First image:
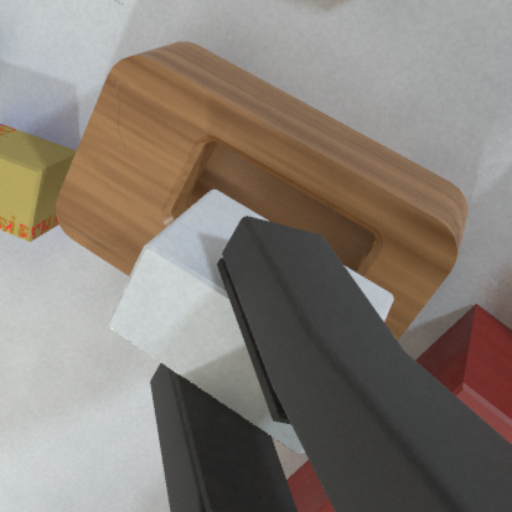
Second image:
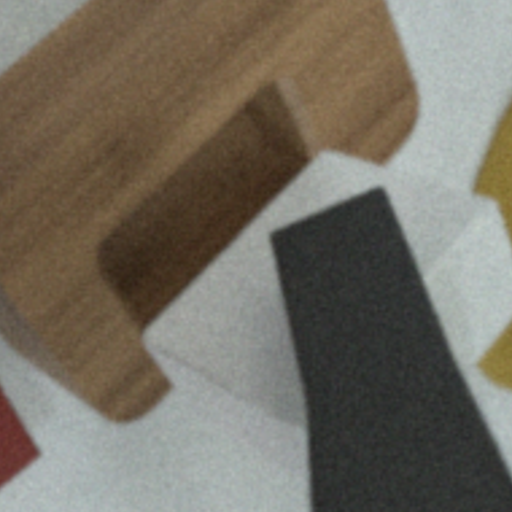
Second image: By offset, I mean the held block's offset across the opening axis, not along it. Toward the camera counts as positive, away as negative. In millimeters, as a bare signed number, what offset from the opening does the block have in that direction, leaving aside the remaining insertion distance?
2.9

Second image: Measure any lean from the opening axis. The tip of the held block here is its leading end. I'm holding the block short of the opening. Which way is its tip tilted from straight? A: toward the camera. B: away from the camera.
B

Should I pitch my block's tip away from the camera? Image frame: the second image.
No.

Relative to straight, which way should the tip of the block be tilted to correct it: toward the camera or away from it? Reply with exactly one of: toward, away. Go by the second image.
toward

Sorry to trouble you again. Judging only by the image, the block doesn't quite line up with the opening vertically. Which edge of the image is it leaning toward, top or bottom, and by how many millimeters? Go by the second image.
Bottom, 5.7 mm

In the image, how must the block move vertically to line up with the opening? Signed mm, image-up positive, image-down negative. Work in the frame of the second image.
+5.7 mm

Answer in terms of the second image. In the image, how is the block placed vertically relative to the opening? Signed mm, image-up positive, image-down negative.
-5.7 mm
